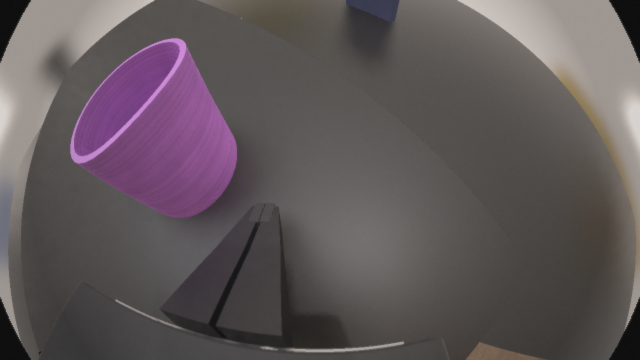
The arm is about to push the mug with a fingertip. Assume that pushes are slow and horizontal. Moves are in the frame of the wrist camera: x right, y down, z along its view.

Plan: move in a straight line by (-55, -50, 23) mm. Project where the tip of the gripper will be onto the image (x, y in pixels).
(204, 138)

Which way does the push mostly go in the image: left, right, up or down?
up

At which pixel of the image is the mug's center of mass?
(160, 136)

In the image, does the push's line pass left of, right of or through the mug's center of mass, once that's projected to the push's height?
Right of it

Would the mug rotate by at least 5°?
Yes.
